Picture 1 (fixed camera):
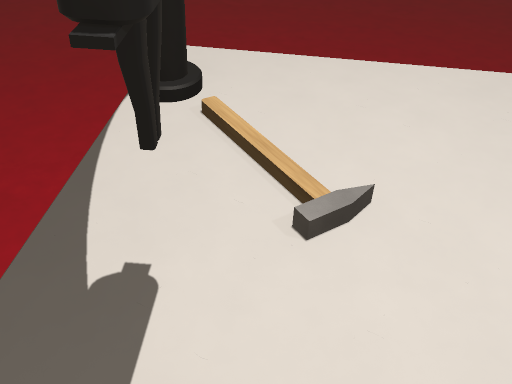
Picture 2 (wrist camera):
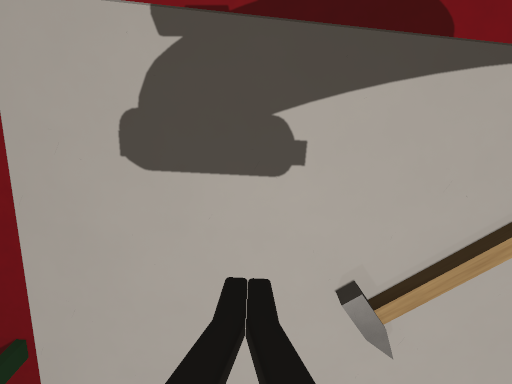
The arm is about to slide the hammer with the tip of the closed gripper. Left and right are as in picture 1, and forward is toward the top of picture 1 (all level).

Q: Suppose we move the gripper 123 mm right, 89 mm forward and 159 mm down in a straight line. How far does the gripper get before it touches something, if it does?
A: About 188 mm
